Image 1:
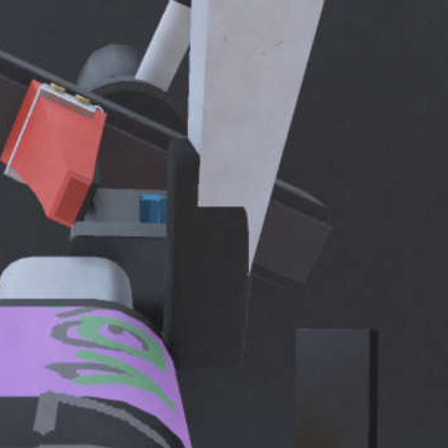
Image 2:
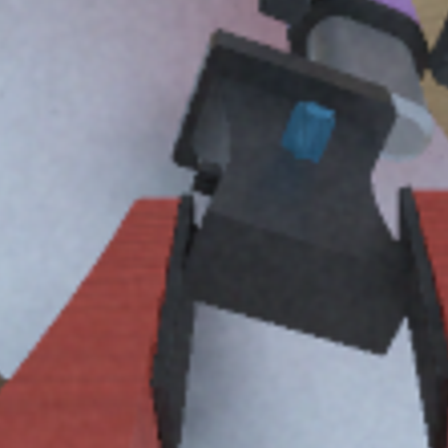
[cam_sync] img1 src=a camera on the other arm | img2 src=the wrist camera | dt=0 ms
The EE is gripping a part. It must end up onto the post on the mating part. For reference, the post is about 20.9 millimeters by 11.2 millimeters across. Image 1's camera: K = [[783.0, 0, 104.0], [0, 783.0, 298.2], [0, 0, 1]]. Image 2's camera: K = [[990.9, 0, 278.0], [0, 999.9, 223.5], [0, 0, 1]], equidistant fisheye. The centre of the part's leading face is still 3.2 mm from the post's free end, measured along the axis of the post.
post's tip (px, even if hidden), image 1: (64, 288)
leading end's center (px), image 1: (159, 296)
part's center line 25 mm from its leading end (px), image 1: (149, 249)
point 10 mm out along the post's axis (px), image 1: (67, 271)
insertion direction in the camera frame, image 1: [0.00, 0.30, -0.95]
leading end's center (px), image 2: (282, 114)
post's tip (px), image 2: (375, 126)
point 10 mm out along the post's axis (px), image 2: (380, 155)
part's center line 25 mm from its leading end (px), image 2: (289, 183)
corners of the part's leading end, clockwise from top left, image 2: (213, 26), (393, 89), (345, 197), (172, 141)
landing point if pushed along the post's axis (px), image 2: (282, 106)
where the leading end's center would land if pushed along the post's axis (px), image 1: (161, 302)

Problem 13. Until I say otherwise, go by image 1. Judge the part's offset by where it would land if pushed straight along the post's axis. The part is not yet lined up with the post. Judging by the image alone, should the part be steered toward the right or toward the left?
Toward the left

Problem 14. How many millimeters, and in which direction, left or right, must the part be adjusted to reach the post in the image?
15.3 mm, left

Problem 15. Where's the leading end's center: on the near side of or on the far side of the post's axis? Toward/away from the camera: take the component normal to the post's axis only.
far side

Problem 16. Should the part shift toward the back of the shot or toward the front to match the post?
Toward the front

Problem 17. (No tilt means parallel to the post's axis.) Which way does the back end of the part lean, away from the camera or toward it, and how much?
Toward the camera, 4 degrees.

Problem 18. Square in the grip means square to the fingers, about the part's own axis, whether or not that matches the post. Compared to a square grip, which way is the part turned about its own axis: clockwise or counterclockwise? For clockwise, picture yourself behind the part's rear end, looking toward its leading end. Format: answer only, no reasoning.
clockwise

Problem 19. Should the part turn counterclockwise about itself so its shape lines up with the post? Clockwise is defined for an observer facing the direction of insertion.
no

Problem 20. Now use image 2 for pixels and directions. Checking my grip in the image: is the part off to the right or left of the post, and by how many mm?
Left, 14.6 mm

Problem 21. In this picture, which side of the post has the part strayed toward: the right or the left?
It has strayed toward the left.

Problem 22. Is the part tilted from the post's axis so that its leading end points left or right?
left

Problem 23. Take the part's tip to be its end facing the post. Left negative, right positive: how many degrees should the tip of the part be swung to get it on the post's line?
2°
